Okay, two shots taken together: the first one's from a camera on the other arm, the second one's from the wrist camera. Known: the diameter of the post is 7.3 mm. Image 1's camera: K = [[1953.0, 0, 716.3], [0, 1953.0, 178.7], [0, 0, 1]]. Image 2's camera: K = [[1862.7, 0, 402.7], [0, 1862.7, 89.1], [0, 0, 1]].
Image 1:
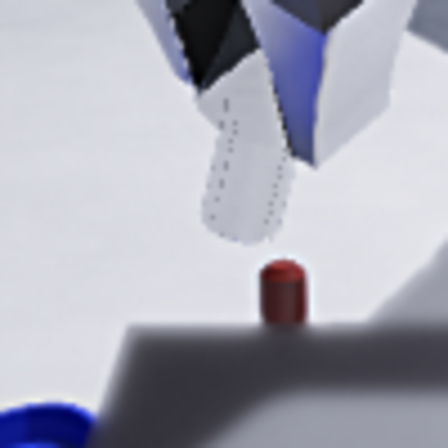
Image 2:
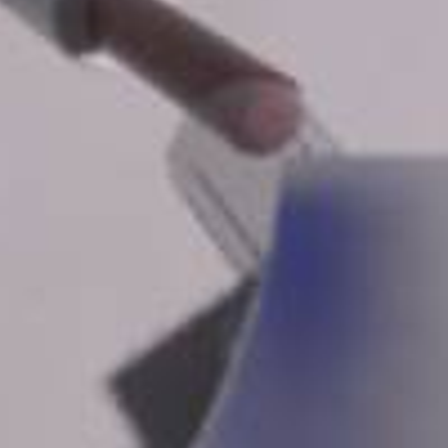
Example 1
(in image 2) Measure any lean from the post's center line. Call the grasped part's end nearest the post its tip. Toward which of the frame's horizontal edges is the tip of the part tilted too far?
Toward the top edge
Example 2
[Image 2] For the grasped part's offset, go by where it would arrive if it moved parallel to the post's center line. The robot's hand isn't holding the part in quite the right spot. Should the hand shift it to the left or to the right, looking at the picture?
It should shift it to the right.
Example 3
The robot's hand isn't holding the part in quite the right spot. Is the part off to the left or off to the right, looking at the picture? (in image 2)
It's off to the left.
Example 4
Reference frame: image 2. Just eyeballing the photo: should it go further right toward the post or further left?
It should go further right.
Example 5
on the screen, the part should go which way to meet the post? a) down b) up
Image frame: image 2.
a
